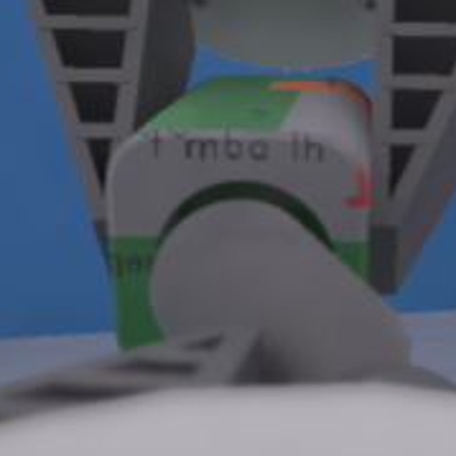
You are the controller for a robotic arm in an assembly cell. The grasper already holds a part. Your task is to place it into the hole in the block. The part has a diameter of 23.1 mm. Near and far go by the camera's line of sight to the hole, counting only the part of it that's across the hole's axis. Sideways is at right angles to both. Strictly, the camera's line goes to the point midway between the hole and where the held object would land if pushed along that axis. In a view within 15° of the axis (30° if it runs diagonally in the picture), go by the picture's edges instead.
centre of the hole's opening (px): [245, 270]
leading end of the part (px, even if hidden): [236, 283]
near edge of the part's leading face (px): [266, 207]
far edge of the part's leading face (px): [206, 357]
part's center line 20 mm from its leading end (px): [275, 333]
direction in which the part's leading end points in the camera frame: [-0.34, -0.32, 0.88]
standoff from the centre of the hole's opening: 11.9 mm
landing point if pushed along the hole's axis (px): [247, 259]
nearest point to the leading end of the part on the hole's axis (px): [234, 296]
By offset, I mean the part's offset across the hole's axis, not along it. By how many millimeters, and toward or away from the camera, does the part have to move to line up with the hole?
1.8 mm away from the camera.
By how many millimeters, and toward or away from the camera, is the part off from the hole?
1.8 mm toward the camera.
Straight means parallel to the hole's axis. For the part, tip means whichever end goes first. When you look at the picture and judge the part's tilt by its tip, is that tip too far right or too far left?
The tip is too far left.
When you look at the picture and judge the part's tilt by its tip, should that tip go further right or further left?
The tip should go further right.
